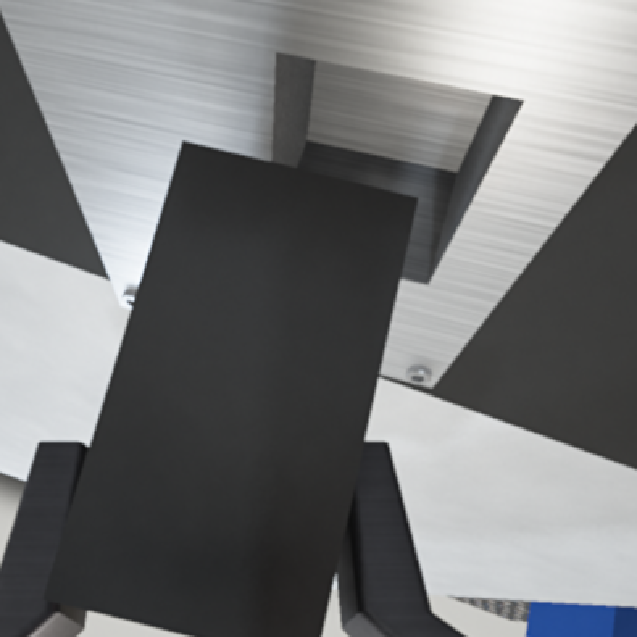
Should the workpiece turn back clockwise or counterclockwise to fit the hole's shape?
counterclockwise

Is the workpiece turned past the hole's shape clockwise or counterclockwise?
clockwise

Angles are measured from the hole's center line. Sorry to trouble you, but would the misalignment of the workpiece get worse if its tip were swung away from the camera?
No

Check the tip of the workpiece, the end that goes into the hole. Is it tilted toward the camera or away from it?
Toward the camera

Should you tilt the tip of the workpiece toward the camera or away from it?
away

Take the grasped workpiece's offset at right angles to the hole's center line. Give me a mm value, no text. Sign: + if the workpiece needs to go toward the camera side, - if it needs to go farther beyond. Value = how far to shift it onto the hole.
5.3

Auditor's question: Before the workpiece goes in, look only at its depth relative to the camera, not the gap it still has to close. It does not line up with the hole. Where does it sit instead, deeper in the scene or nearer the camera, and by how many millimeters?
Deeper in the scene, 5.3 mm

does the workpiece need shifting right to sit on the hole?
yes

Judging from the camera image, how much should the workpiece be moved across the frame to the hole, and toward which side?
10.1 mm toward the right

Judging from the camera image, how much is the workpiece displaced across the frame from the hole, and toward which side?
10.1 mm toward the left

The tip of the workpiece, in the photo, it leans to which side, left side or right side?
left

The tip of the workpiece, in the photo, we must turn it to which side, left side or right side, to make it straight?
right
